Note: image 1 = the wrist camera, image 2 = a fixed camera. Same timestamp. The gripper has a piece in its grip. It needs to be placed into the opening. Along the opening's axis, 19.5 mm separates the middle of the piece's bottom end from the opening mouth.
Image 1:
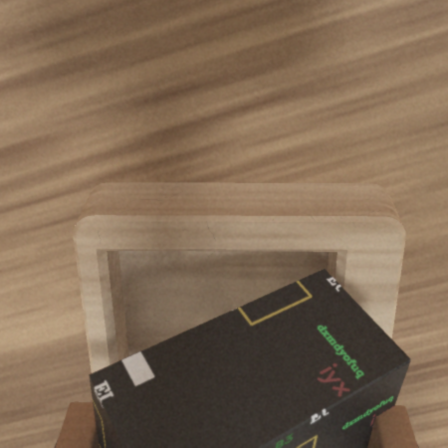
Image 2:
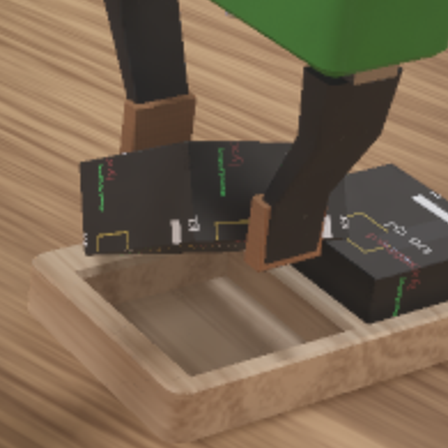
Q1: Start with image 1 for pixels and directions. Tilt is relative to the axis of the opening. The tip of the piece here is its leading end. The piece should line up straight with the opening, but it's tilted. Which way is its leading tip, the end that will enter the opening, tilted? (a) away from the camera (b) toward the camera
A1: b

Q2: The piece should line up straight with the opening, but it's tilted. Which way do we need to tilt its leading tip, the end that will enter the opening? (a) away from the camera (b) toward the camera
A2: a

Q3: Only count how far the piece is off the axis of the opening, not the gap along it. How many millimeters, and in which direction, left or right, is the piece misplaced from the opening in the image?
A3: 2 mm, left

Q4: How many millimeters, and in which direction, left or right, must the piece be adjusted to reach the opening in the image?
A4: 2 mm, right

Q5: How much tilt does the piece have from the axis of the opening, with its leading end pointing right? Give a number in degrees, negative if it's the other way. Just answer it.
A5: -33

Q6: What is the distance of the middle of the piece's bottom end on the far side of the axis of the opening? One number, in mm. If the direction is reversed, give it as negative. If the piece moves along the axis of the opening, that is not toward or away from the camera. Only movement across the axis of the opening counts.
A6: -3
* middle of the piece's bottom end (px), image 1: [213, 394]
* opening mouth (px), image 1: [222, 345]
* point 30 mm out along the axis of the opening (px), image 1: [218, 443]
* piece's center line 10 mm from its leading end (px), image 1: [235, 429]
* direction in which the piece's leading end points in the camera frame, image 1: [-0.53, -0.52, 0.68]
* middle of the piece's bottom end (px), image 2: [214, 247]
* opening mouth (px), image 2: [213, 299]
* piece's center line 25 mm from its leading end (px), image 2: [208, 162]
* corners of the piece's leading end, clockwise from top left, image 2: [84, 256], [195, 242], [349, 238], [232, 252]
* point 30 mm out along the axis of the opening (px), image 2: [225, 211]
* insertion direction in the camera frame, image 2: [-0.09, 0.93, 0.36]
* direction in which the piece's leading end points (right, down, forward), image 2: [0.05, 0.98, -0.20]
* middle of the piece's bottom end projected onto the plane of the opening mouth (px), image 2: [207, 304]
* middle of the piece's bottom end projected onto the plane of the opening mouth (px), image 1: [216, 335]

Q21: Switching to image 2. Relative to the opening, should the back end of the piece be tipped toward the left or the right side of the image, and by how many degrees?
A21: Toward the right side, 12 degrees

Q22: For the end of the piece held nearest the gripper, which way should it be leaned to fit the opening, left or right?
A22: right
